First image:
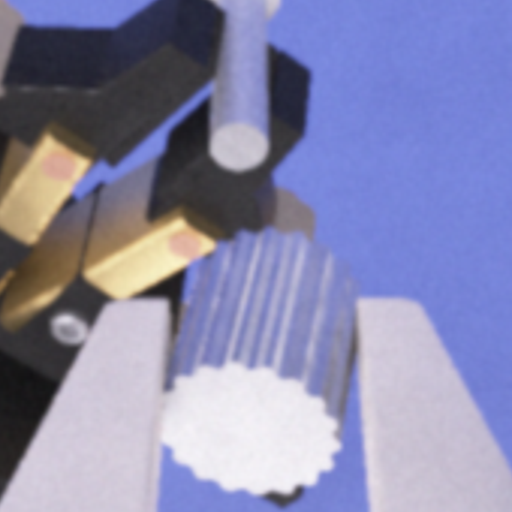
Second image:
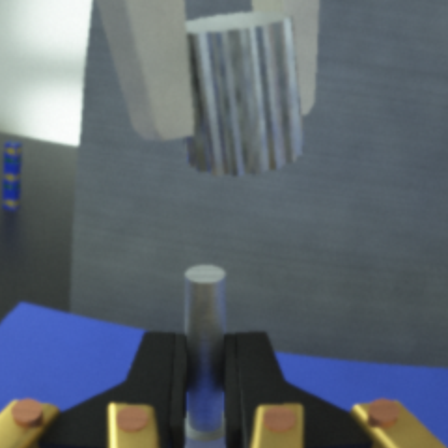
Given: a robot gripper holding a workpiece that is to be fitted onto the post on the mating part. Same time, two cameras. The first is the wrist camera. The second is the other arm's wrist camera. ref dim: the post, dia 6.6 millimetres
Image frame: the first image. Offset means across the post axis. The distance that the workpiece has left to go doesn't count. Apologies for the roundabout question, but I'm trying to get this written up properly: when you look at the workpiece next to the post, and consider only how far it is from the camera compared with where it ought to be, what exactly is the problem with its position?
It's too far from the camera

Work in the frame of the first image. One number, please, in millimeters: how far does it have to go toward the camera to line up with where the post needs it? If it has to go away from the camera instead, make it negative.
+4 mm

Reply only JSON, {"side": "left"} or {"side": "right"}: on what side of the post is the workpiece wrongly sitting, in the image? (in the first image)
{"side": "right"}

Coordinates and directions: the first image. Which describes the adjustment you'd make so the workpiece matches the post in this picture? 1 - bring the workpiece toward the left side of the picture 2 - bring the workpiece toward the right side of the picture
1

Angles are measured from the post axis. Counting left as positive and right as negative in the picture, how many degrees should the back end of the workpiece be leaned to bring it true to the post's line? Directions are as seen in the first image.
-10°
